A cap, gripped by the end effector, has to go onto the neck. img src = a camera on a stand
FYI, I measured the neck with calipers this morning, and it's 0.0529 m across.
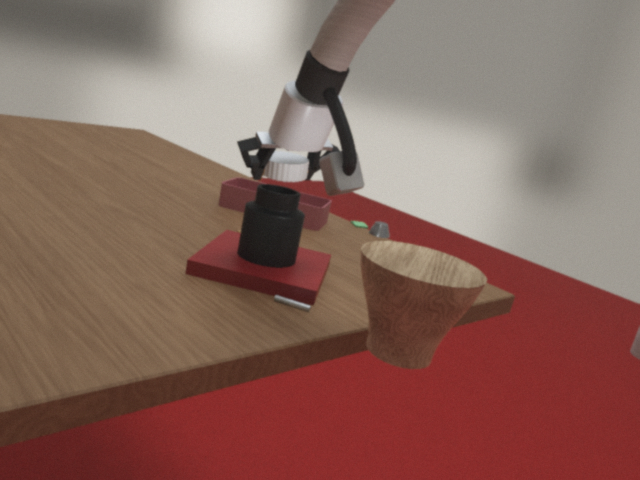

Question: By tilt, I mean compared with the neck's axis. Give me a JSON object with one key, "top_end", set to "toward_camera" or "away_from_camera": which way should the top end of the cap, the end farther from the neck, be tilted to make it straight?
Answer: {"top_end": "away_from_camera"}
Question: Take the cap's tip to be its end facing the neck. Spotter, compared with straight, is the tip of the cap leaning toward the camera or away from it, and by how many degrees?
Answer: Away from the camera, 7.1°
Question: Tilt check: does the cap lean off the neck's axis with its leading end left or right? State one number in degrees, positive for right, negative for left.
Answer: +4.0
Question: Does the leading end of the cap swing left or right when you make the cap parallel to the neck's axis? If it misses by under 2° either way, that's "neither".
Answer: Left
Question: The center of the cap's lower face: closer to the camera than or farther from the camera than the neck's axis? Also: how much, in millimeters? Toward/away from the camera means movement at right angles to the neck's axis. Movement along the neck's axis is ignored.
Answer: Unclear from this view: somewhere between 3 mm farther and 29 mm farther. I'd look again from closer, or from another side.
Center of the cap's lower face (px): (283, 174)
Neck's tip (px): (279, 189)
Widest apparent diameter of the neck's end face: 42 px
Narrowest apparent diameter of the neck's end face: 8 px
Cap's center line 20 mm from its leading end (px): (285, 158)
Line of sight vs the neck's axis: 79.0°
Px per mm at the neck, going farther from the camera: 0.2
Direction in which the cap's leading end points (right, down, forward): [-0.14, 0.91, 0.39]
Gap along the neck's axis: 18 mm
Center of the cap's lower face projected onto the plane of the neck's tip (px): (280, 188)
